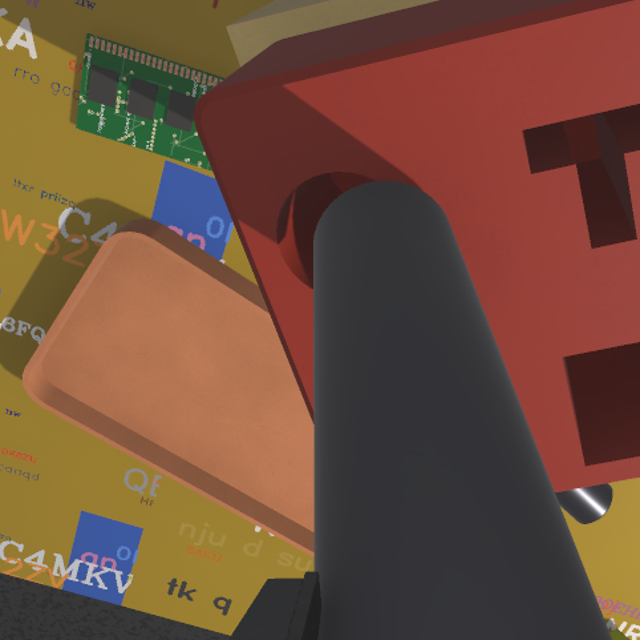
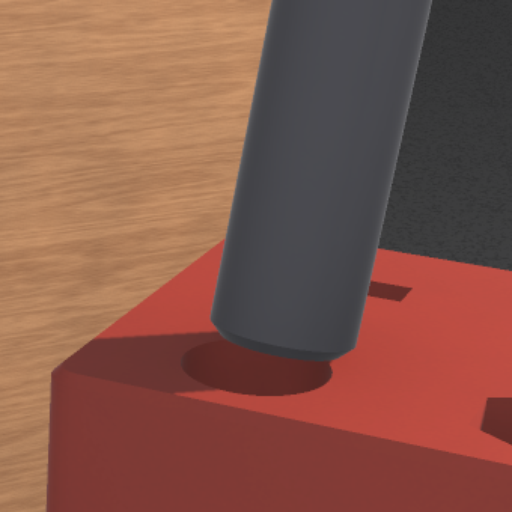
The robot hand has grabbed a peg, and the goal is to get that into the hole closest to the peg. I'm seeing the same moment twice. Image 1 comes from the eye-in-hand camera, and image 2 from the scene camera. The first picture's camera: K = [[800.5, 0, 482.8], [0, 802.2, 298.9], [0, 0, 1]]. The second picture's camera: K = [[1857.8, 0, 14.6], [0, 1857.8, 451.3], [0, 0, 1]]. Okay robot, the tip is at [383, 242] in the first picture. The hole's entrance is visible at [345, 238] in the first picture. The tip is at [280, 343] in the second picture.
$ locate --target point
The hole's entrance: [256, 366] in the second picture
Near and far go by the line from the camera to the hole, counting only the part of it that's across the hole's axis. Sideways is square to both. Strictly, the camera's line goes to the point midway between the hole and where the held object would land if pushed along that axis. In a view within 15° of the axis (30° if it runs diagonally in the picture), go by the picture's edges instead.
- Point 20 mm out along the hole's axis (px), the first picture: [324, 292]
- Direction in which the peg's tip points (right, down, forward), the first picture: [-0.19, -0.46, 0.87]
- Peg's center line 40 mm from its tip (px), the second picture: [335, 78]
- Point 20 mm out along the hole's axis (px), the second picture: [267, 238]
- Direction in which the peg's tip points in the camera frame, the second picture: [-0.16, 0.94, 0.29]
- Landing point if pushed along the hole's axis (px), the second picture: [279, 354]
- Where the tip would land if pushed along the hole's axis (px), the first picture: [384, 237]
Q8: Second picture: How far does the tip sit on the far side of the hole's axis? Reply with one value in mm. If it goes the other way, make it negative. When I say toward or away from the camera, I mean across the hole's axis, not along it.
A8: 5.5
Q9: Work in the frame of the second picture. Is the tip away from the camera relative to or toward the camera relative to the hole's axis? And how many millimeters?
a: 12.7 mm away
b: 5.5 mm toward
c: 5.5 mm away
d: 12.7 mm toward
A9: c
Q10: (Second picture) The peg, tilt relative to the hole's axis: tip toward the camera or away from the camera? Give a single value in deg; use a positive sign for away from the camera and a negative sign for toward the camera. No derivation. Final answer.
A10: -9
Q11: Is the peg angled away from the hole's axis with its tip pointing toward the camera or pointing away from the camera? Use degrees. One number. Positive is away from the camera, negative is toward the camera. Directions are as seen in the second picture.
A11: -9
